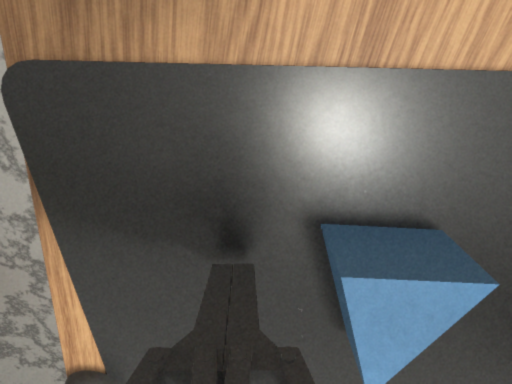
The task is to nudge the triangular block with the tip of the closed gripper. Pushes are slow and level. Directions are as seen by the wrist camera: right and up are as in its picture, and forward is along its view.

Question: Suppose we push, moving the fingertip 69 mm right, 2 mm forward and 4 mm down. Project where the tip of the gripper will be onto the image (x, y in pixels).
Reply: (381, 278)

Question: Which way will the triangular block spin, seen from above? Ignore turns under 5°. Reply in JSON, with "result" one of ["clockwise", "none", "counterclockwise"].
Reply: {"result": "clockwise"}
